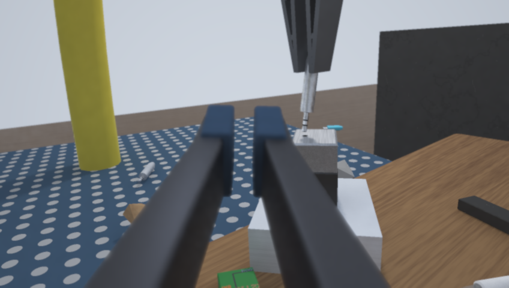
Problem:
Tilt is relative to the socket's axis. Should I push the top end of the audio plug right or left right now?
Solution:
Left
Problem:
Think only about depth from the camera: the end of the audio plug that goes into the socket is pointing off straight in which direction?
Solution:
Toward the camera
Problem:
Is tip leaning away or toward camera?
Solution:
toward
